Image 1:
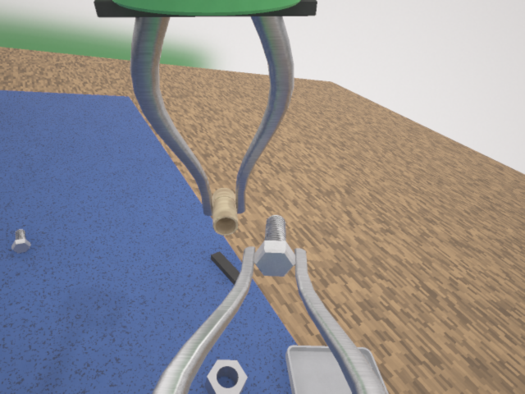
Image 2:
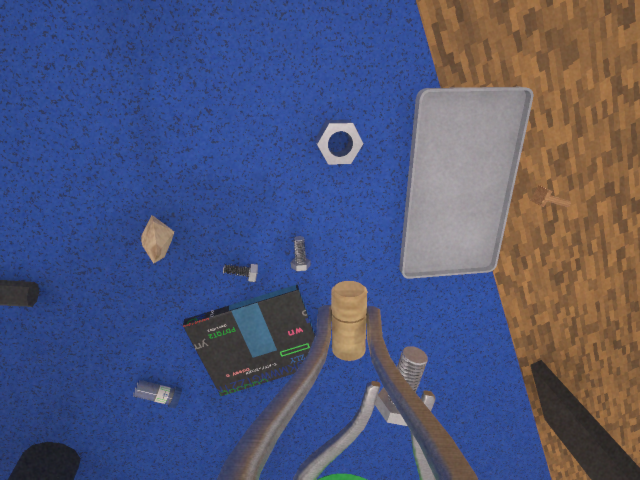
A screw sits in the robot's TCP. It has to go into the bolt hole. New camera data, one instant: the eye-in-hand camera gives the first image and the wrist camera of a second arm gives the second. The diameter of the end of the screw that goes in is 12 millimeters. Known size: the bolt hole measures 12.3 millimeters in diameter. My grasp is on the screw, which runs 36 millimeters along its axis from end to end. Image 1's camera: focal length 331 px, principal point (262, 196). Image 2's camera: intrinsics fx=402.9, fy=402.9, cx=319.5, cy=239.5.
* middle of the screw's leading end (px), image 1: (275, 222)
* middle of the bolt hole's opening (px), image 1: (225, 225)
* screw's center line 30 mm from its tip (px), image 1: (274, 257)
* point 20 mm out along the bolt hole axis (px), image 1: (227, 248)
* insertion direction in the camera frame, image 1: [-0.14, -0.54, 0.83]
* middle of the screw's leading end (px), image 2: (415, 354)
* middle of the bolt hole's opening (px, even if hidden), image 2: (348, 349)
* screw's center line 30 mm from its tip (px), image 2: (398, 401)
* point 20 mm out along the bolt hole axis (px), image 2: (348, 382)
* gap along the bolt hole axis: 1.2 mm
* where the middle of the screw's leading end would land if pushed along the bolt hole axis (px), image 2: (415, 352)
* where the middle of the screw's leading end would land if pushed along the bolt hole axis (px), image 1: (275, 221)

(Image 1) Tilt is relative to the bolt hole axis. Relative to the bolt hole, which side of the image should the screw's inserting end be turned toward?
Left

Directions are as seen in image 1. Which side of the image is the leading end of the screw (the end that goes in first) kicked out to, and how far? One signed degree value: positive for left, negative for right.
-10.7°

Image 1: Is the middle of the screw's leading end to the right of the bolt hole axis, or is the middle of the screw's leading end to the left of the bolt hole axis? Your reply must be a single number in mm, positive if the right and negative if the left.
+29.7

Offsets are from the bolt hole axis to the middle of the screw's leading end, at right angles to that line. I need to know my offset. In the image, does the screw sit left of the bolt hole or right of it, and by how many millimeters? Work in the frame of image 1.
Right of it, 29.7 mm
